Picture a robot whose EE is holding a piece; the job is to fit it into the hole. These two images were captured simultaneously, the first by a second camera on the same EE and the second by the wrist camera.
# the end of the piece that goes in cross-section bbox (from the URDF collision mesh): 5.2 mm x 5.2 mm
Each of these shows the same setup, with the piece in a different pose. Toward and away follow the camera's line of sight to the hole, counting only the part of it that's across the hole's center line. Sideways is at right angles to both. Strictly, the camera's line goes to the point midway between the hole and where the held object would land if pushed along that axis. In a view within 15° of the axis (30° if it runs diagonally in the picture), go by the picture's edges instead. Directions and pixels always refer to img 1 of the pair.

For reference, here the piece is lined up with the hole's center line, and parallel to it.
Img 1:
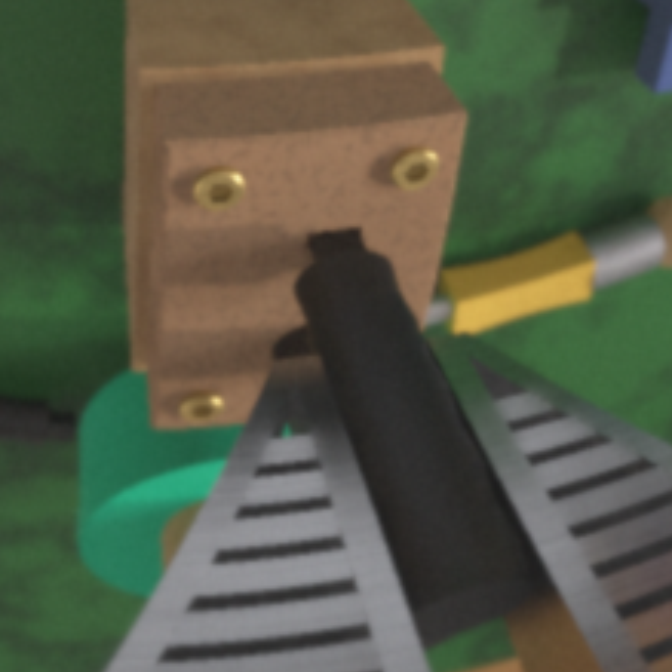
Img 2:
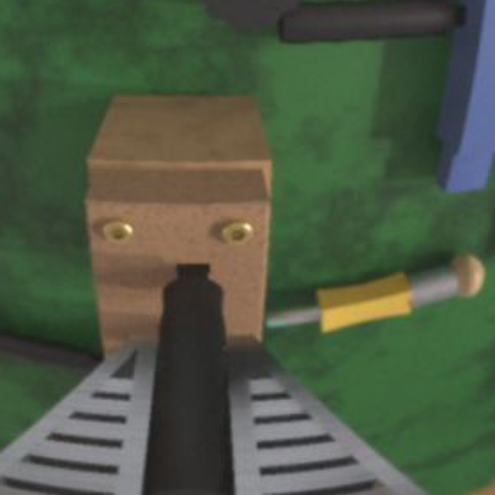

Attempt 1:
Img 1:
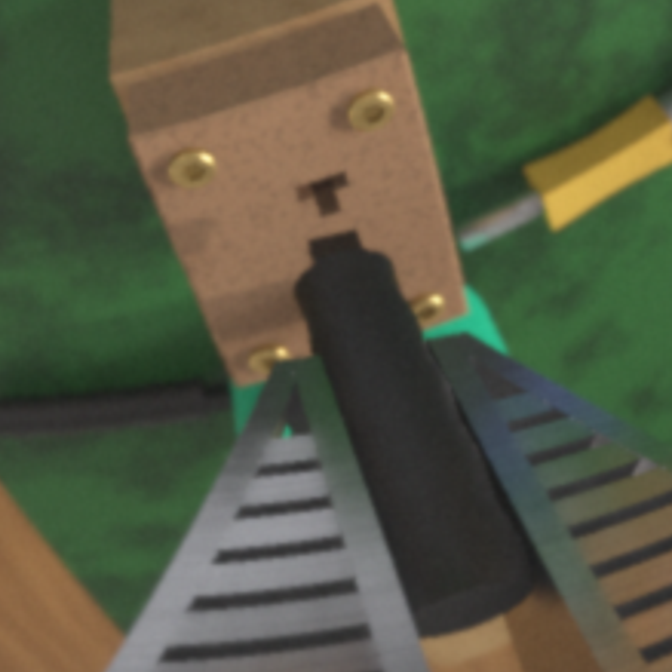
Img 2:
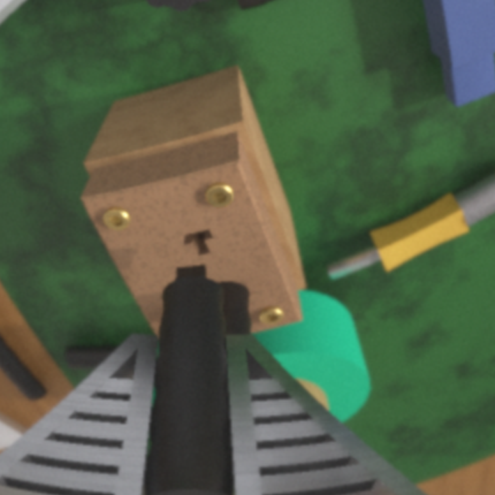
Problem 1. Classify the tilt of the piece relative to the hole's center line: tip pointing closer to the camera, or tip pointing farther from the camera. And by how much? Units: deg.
0°

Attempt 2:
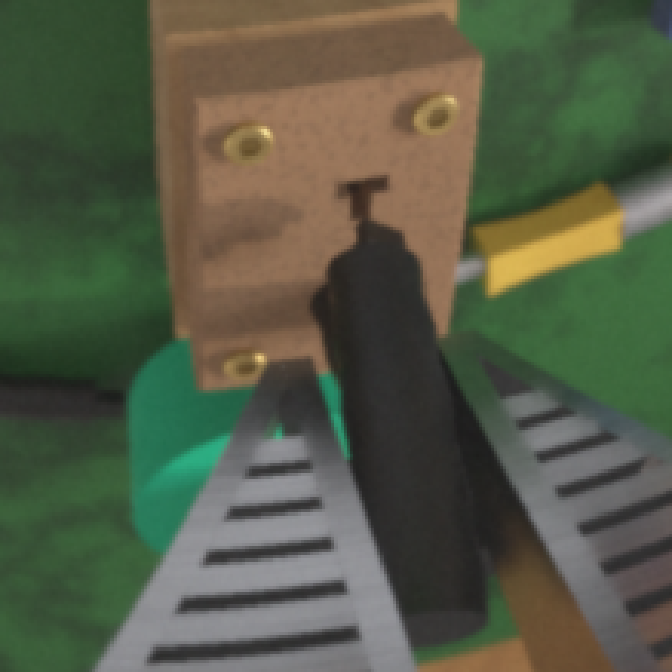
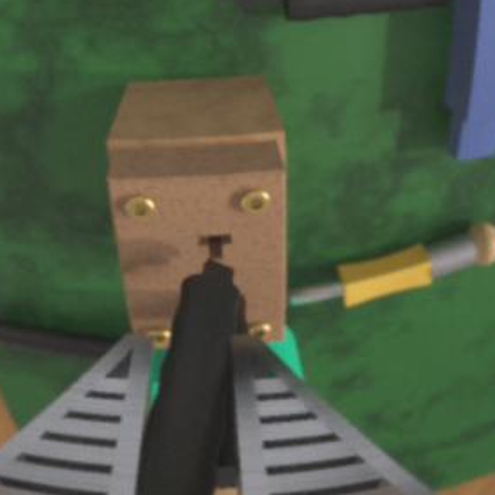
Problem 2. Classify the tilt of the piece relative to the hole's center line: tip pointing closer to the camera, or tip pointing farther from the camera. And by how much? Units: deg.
2° closer
